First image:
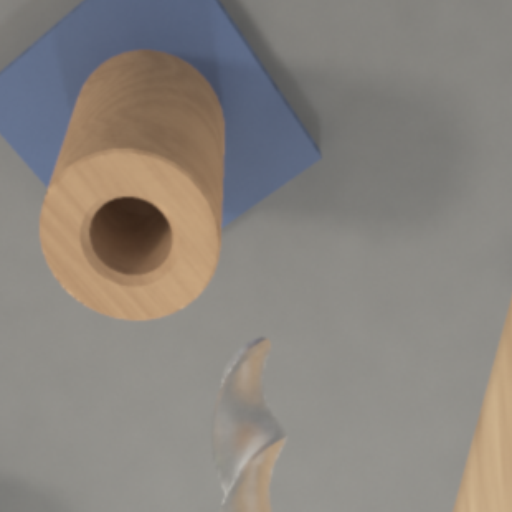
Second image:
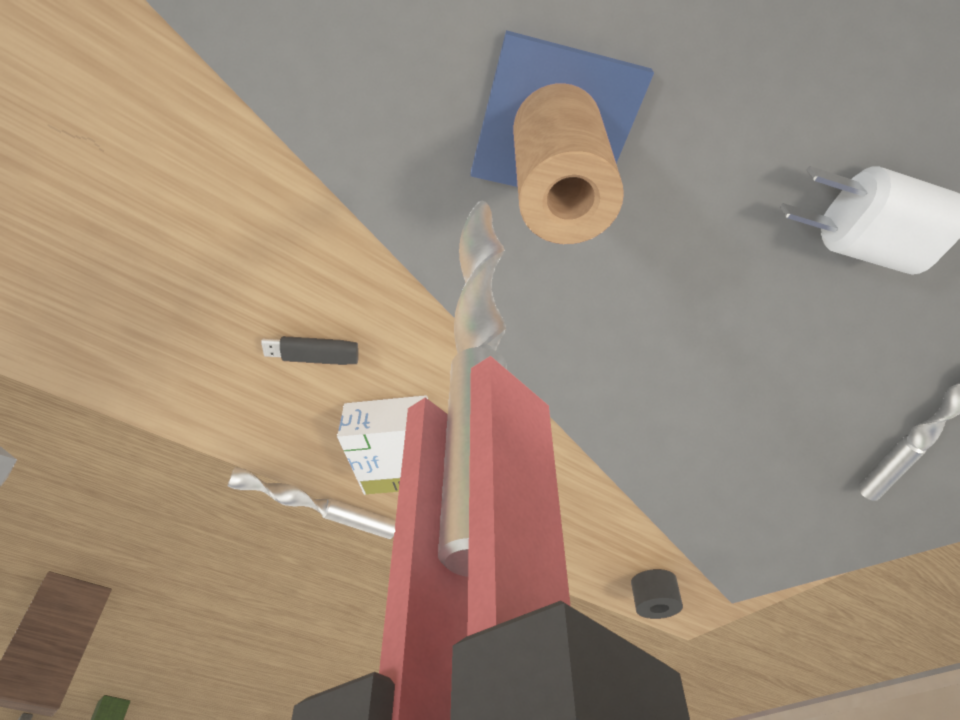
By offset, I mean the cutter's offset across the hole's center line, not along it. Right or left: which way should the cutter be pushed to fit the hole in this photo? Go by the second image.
It should be pushed to the right.
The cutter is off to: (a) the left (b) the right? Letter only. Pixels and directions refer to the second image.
a
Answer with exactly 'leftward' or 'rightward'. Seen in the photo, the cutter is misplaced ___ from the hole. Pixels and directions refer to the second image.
leftward
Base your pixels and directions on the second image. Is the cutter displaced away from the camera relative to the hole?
No
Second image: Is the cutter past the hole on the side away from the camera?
No
